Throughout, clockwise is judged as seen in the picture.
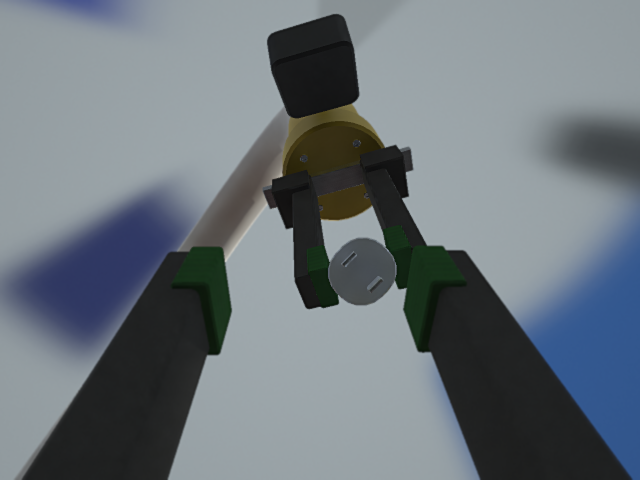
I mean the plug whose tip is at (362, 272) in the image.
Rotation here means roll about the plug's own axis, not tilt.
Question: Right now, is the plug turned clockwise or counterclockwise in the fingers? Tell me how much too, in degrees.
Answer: counterclockwise, 31°
